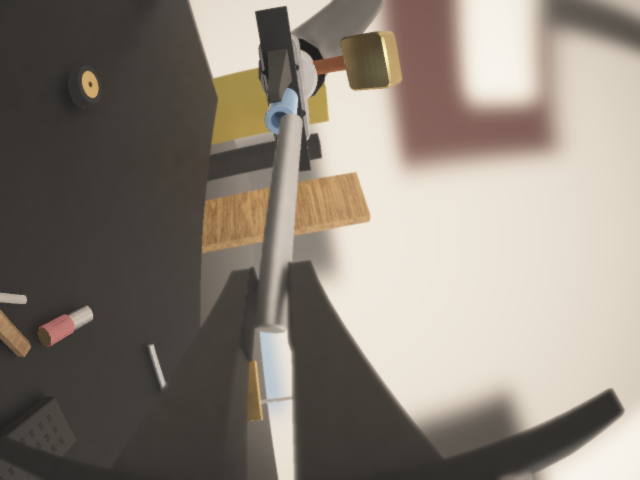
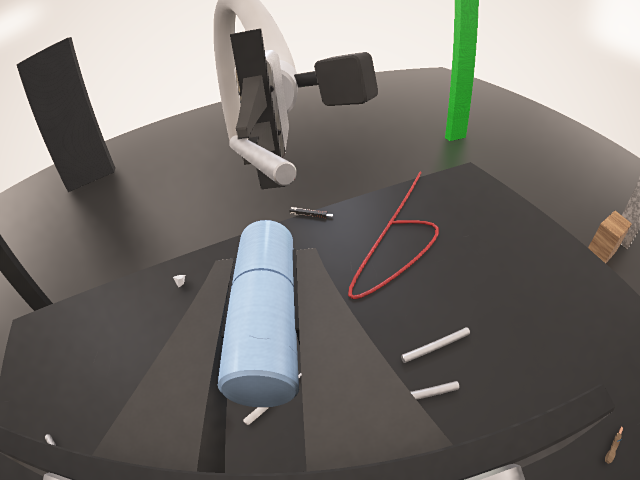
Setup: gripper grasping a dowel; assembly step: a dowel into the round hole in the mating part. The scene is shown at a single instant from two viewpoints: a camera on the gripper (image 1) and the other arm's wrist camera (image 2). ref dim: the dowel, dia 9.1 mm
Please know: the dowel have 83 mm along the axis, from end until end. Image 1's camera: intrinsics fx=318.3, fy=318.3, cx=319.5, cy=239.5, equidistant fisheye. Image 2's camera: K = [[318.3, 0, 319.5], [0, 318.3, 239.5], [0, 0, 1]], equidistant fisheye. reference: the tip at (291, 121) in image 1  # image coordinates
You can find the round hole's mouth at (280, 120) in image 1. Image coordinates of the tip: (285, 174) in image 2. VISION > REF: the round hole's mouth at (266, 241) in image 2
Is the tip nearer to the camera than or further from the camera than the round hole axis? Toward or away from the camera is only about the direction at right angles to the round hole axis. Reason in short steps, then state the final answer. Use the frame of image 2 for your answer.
Image 2: tip at (285, 174), round hole at (266, 241)
Image 1: tip at (291, 121), round hole at (280, 120)
Let g be the gap along the axis, d the offset away from image 2's camera, and s the offset to the right in image 2
s ≈ 4.9 mm
In image 2 it looks 24.6 mm out along the axis: 0.6 g - 0.8 d + 0.03 s = 24.6
In image 1 it looks -0.7 mm out along the axis: 0.29 g + 0.56 d - 0.78 s = -0.7
Solving: g = 28.5 mm, d = -9.2 mm
Final answer: nearer

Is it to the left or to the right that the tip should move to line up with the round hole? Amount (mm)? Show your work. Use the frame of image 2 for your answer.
Tip at (285, 174), round hole at (266, 241)
Gap along the axis ≈ 28.6 mm
Pushed straight in, it lands at (284, 216)
Its miss has a component of 17.0 px to the right
Scale that way ≈ 3.44 px/mm
Offset = 17.0 / 3.44 = 4.9 mm
Final answer: left, 4.9 mm

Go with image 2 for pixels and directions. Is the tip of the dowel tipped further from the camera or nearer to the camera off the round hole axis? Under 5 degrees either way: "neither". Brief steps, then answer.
Tip at (285, 174)
50 mm back along its center line: (250, 151)
If it were straight, that would be at (286, 133)
The difference has a component of 17.6 px further from the camera
At about 1.87 px/mm, that's 17.6 / 1.87 = 9.4 mm
Its back end leans asin(9.4 / 50) = 11° that way, so its tip points nearer to the camera
Final answer: nearer

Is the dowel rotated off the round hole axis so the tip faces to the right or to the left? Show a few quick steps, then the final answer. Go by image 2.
Tip at (285, 174)
50 mm back along its center line: (250, 151)
If it were straight, that would be at (286, 133)
The difference has a component of 35.1 px to the left
At about 2.0 px/mm, that's 35.1 / 2.0 = 17.6 mm
Its back end leans asin(17.6 / 50) = 21° that way, so its tip points to the right
Final answer: right

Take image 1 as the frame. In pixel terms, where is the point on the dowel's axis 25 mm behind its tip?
(286, 166)

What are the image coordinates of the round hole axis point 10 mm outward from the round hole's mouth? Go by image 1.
(278, 126)

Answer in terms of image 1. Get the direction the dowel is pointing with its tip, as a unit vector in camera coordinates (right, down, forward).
[0.02, -0.88, 0.48]

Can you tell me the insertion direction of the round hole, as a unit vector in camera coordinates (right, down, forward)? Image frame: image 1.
[-0.04, -0.61, 0.79]

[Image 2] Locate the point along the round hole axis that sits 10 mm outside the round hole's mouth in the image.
(268, 223)

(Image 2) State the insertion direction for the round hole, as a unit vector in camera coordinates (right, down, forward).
[0.08, 0.59, -0.80]

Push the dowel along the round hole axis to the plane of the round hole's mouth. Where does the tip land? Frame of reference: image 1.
(293, 105)
